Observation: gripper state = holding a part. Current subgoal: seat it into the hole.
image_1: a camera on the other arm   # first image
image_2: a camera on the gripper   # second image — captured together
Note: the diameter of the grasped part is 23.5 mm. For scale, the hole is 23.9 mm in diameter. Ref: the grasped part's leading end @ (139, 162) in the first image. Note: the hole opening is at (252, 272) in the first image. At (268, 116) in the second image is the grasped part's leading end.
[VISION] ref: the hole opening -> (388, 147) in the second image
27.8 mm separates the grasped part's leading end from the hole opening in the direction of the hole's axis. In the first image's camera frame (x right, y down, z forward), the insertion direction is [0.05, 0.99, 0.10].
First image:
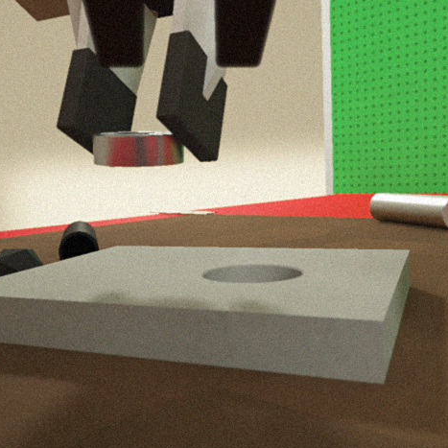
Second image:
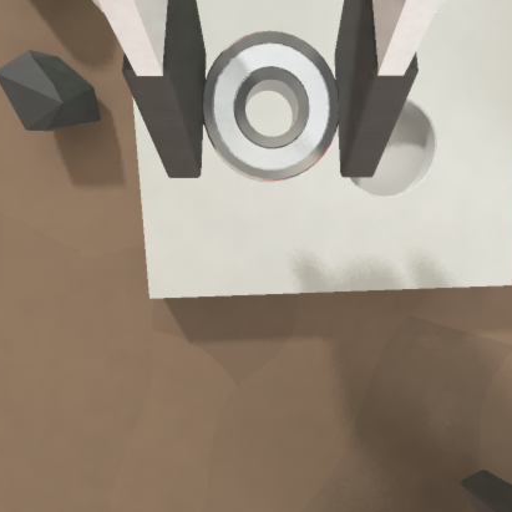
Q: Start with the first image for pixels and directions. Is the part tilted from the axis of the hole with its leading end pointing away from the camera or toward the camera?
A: Away
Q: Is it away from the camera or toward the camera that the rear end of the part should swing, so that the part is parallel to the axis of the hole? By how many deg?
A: Away, 6°
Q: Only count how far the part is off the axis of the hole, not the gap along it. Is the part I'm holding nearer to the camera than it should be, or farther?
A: It's farther than it should be.
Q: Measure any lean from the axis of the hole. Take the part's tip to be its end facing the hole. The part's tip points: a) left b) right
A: a
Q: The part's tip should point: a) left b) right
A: b
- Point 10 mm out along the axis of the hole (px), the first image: (250, 231)
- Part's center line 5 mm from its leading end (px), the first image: (138, 143)
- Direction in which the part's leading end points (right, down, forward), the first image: [0.01, 0.98, 0.21]
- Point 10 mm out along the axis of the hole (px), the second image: (400, 138)
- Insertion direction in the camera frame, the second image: [0.00, -0.16, 0.99]
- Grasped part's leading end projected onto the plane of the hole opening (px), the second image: (269, 147)
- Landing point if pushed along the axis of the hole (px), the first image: (145, 268)
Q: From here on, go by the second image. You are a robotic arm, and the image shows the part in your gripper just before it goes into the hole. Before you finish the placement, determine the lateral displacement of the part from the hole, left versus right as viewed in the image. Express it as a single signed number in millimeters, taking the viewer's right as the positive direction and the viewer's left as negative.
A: -29.9 mm
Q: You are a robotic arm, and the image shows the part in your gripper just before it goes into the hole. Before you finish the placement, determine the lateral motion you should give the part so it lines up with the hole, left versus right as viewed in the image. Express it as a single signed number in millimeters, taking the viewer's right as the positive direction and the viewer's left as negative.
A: +29.9 mm
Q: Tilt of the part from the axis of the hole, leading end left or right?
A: Left
